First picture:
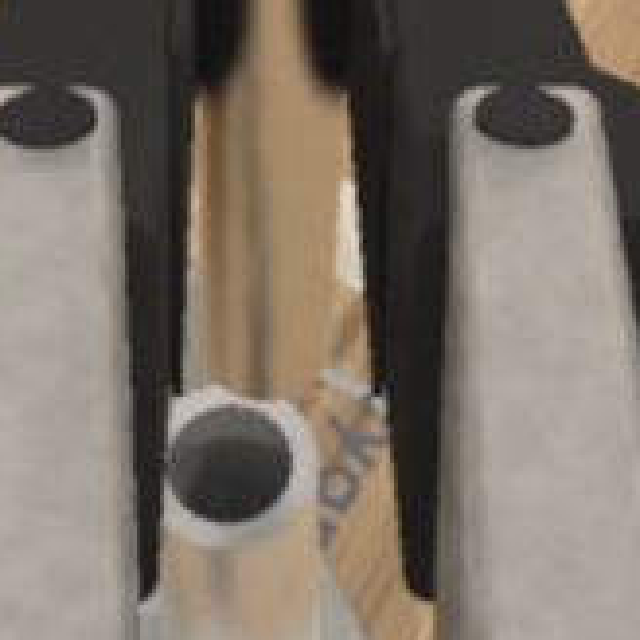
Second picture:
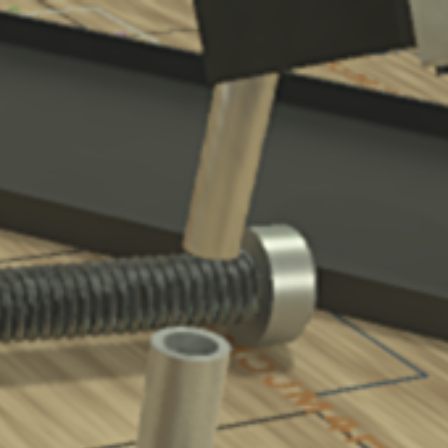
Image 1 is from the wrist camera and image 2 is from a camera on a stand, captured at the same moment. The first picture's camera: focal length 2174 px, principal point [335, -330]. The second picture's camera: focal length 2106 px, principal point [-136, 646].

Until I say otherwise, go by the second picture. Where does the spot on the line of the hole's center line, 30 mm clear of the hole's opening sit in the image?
[215, 189]
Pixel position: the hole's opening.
[190, 343]
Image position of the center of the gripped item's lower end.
[210, 249]
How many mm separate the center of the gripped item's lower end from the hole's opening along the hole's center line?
17 mm
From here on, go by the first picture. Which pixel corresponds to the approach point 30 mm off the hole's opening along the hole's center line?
[215, 256]
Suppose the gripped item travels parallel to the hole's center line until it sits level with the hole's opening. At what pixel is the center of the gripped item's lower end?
[271, 456]
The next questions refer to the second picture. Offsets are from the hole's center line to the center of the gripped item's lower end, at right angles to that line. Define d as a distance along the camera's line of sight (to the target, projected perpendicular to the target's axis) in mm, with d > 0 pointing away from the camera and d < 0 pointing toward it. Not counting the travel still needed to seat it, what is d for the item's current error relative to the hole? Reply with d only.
3
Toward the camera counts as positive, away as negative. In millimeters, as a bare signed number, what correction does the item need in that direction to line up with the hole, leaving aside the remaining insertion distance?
3
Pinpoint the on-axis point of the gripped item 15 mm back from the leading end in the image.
[227, 170]
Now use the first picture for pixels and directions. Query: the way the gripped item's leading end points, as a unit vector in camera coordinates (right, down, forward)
[-0.03, 0.72, 0.69]
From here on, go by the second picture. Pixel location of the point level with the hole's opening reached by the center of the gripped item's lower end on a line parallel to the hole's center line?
[196, 337]
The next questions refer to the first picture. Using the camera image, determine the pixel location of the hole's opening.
[229, 463]
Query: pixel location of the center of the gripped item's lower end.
[265, 341]
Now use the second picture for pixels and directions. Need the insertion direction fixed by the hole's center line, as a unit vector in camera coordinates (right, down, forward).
[-0.06, 0.84, 0.54]
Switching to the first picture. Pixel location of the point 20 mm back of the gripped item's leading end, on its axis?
[269, 198]
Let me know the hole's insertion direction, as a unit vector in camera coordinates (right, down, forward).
[0.00, 0.75, 0.66]
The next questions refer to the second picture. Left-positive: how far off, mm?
-1 mm
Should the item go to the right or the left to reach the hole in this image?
The left
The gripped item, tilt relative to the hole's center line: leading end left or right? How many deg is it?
3° left
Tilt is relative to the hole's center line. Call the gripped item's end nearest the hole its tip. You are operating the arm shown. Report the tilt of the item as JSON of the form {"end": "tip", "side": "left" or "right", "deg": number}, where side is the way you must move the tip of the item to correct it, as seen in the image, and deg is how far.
{"end": "tip", "side": "right", "deg": 3}
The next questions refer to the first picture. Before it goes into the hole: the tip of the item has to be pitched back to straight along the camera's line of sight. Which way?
Toward the lens
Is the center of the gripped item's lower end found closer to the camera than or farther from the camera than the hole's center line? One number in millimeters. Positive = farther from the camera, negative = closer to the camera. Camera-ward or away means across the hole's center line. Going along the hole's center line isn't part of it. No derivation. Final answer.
0
